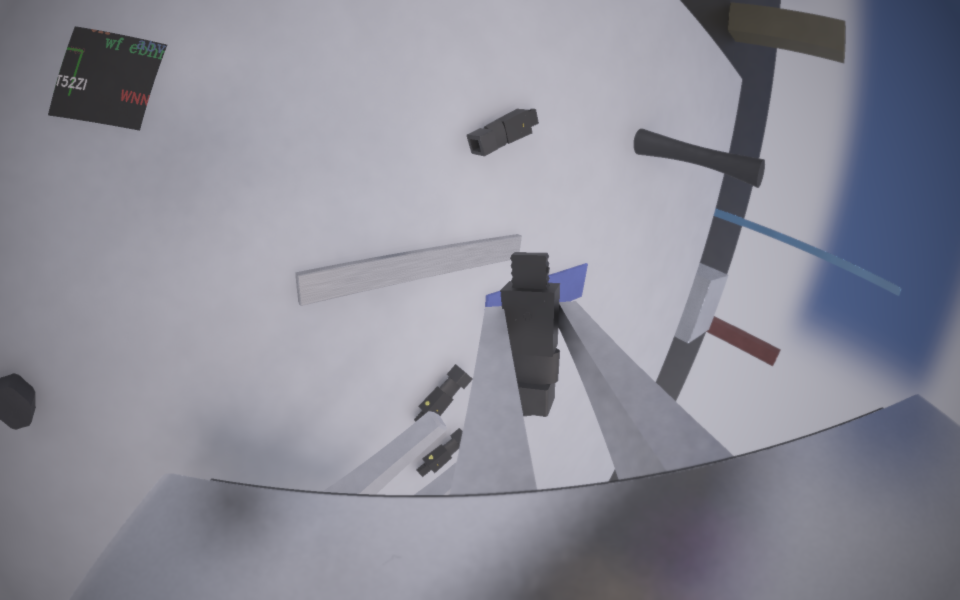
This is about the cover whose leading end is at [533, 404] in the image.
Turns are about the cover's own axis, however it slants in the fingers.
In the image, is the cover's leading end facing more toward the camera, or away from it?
away

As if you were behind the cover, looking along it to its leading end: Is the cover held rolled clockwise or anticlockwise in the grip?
clockwise

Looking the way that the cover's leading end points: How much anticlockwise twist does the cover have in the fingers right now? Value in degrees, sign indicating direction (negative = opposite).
-21

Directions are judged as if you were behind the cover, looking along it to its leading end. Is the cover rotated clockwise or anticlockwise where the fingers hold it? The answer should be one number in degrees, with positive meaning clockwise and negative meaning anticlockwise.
+21
